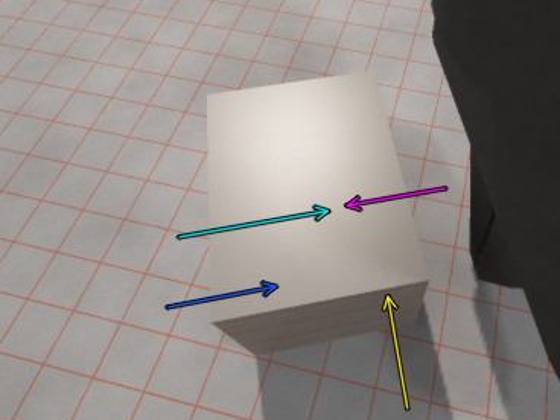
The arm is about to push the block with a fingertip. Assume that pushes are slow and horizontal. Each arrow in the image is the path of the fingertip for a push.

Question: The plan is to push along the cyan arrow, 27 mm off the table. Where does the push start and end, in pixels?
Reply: From [178, 237] to [327, 211]

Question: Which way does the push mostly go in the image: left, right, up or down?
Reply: right

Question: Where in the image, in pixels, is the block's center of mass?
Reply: [314, 213]

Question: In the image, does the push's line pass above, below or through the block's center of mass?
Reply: Through it

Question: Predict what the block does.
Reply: It slides along with almost no turn.
